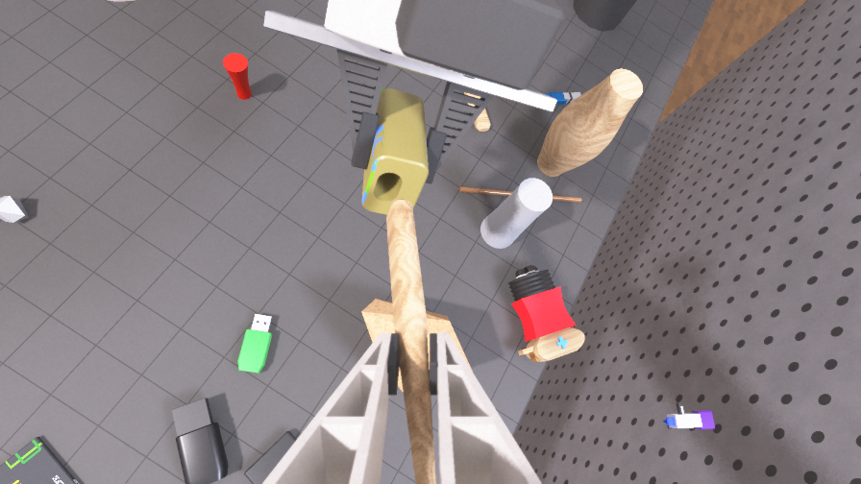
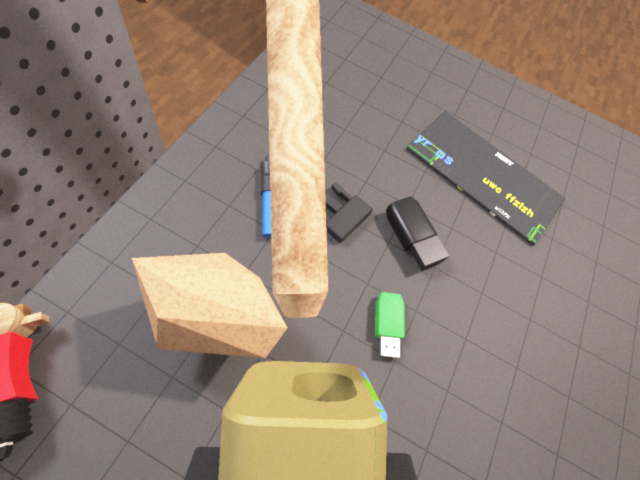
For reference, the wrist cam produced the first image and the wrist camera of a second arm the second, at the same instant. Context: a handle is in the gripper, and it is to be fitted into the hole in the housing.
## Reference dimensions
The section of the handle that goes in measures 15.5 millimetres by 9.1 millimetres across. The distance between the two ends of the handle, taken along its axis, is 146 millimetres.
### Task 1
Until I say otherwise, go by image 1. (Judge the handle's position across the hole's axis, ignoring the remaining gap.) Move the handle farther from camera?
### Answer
Yes

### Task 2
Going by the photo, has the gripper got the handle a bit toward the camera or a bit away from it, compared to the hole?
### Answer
A bit toward the camera, 1 mm.

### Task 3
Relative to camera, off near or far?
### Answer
Near

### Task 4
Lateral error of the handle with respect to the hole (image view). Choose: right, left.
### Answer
Right

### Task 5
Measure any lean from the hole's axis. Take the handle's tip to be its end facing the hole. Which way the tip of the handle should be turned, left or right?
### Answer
It should be turned to the right.

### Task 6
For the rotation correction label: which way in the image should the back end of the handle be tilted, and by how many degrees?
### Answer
Left, 4°

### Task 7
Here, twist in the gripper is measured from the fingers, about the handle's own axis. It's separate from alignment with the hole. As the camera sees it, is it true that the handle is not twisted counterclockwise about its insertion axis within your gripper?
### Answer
Yes

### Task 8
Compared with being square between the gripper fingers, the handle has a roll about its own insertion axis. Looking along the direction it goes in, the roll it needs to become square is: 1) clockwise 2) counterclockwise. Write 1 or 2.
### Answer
2
